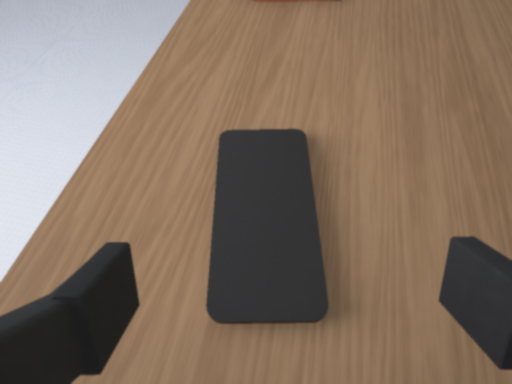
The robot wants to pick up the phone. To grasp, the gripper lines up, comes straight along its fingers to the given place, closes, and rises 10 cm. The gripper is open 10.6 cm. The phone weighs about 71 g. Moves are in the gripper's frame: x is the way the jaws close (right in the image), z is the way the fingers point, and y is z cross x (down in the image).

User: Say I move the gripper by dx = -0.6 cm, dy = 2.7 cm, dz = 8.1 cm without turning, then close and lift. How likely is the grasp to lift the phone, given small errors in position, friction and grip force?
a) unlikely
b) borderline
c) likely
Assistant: c
